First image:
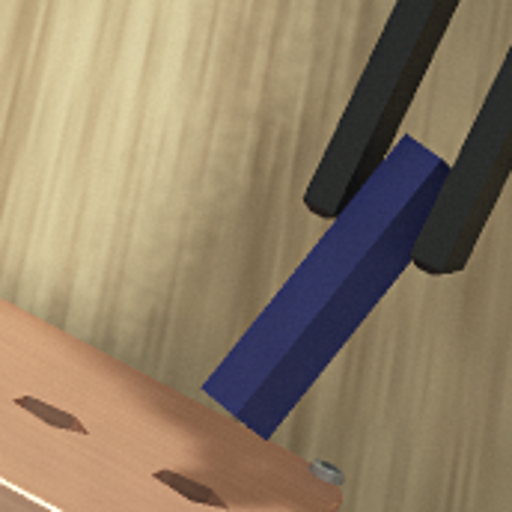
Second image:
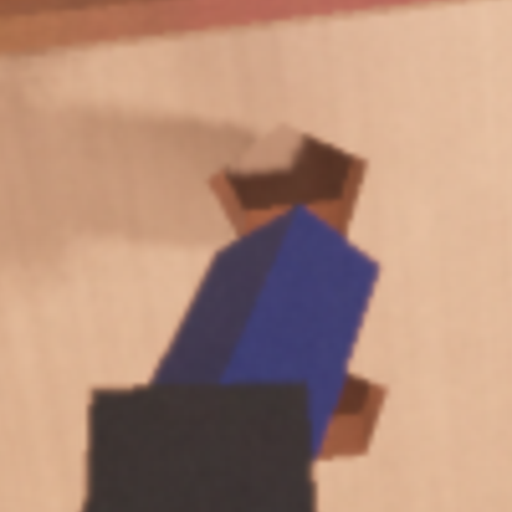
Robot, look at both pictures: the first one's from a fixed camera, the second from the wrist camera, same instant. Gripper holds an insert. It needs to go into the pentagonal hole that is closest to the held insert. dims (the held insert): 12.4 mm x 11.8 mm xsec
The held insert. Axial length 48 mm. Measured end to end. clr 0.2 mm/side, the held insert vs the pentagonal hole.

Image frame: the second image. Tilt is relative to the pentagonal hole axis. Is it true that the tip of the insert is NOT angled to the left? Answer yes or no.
yes
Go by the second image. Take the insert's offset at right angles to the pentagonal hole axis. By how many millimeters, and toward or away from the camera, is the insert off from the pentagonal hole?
1 mm toward the camera.
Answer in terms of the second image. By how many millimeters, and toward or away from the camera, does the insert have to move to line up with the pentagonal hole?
1 mm away from the camera.
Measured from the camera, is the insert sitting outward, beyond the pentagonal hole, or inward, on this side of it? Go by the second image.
Inward
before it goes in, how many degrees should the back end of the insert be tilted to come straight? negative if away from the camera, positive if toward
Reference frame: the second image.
-11°
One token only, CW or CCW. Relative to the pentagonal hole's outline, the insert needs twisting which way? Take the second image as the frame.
CCW
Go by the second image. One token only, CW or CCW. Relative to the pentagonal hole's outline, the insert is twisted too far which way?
CW
